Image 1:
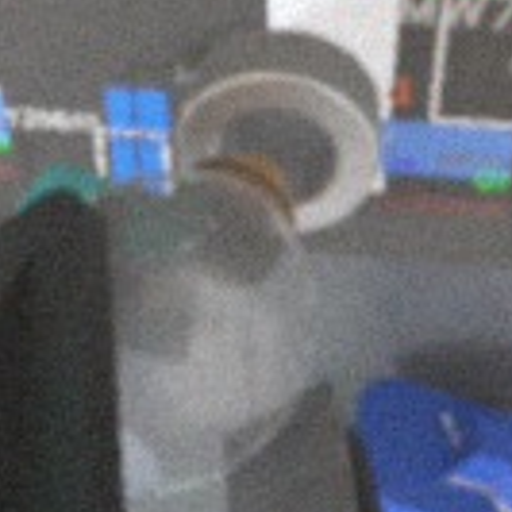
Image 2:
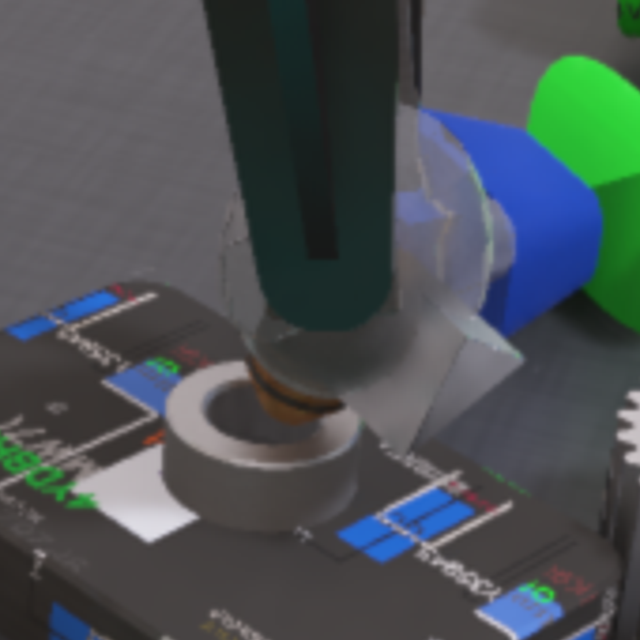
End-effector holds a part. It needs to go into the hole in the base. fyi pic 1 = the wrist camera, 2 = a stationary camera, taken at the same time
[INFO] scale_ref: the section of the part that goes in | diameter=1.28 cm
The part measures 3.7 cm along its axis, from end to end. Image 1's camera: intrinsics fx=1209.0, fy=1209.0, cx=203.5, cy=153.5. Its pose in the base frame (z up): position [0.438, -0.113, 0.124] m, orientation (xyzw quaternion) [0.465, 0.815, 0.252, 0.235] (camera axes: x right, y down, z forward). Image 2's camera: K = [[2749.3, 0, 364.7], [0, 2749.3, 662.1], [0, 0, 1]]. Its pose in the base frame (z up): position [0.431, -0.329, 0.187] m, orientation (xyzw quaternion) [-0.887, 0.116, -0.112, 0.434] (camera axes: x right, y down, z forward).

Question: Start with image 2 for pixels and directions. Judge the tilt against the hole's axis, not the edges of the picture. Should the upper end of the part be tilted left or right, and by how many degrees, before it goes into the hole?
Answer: Left, 15 degrees

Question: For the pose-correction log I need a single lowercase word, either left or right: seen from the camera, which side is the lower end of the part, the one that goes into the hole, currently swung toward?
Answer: left

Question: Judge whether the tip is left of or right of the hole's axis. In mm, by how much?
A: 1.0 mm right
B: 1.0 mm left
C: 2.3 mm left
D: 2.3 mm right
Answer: D

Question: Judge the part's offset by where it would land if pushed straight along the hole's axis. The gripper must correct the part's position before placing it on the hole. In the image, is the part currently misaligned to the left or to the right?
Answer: To the right

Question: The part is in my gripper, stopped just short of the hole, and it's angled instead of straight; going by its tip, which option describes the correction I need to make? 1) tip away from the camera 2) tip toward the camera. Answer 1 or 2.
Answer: 2
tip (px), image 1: (257, 174)
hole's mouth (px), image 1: (275, 159)
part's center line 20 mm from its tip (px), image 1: (177, 307)
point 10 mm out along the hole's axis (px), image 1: (265, 221)
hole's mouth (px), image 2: (264, 410)
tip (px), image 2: (285, 405)
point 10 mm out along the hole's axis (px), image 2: (271, 333)
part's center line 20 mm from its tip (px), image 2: (347, 270)
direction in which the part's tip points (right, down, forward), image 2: [-0.35, 0.66, 0.67]
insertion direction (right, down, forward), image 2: [-0.10, 0.79, 0.60]
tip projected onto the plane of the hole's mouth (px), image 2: (285, 413)
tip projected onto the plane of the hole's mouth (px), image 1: (258, 168)
